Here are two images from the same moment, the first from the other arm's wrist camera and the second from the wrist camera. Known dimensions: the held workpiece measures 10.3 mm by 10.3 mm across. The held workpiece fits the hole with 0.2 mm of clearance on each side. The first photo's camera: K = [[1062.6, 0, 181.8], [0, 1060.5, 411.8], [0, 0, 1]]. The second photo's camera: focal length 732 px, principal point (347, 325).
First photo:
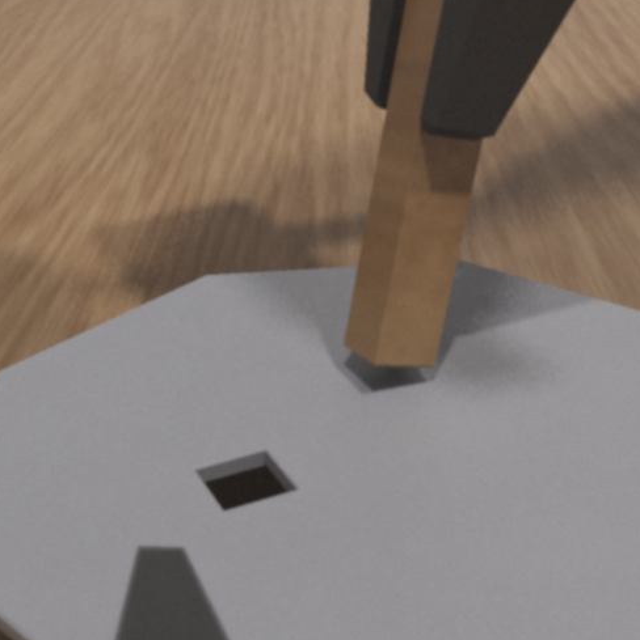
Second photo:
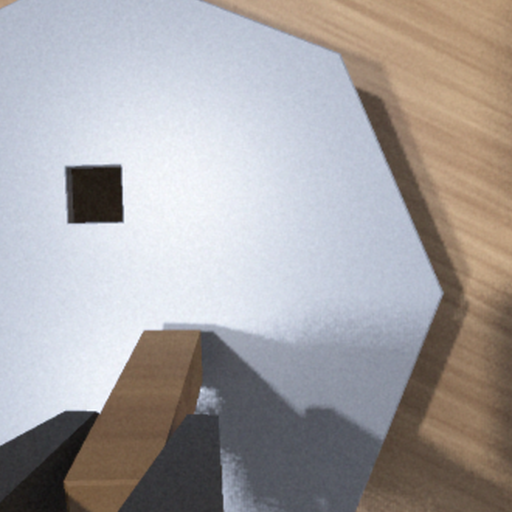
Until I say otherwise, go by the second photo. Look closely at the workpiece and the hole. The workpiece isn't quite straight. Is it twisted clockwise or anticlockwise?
clockwise
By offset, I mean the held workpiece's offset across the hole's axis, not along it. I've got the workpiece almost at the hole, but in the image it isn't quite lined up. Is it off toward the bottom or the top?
bottom
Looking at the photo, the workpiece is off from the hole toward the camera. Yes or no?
Yes
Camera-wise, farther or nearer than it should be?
Nearer
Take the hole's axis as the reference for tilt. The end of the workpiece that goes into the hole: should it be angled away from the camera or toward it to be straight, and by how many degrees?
Toward the camera, 8°
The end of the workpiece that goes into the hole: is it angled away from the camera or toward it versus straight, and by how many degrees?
Away from the camera, 8°
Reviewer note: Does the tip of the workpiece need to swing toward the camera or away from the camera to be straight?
The tip needs to swing 8° toward the camera.
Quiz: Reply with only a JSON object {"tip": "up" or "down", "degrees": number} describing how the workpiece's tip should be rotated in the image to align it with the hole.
{"tip": "down", "degrees": 15}
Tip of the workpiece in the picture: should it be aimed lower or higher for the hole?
lower
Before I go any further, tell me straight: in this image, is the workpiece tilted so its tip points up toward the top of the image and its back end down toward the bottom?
Yes
